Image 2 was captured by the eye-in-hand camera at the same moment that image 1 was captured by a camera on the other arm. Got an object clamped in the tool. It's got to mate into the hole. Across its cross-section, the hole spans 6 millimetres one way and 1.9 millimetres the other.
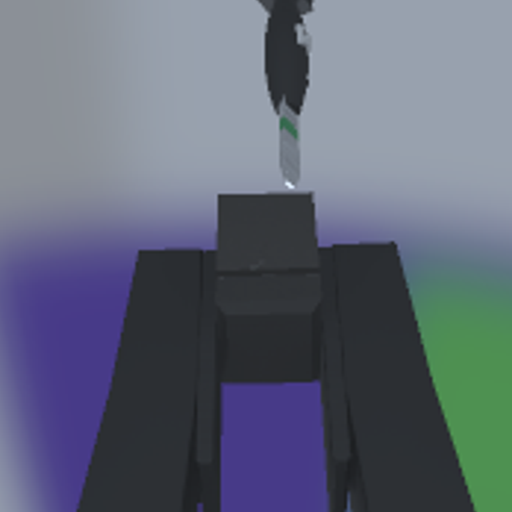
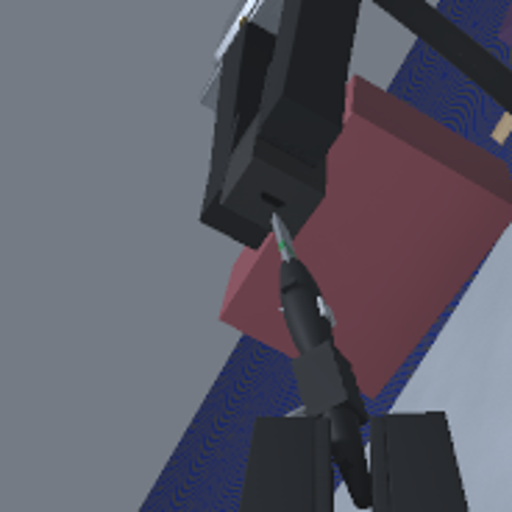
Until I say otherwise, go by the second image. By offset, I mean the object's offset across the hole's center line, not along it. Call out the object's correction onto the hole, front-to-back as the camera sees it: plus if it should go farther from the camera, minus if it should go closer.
+4 mm

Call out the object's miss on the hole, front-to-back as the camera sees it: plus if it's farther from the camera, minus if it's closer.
-4 mm

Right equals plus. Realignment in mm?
-1 mm

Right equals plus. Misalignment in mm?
1 mm

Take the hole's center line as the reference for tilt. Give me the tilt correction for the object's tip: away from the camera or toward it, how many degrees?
Away from the camera, 6°

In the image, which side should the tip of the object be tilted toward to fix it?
Right

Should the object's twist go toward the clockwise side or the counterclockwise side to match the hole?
counterclockwise

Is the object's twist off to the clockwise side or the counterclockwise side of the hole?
clockwise

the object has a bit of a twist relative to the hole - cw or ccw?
cw
